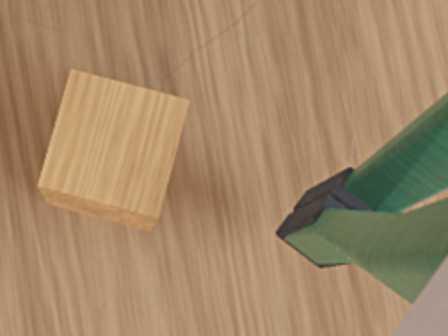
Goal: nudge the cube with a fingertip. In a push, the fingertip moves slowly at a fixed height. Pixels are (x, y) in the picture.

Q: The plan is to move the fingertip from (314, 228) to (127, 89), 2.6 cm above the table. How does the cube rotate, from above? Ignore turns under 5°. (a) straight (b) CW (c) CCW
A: c
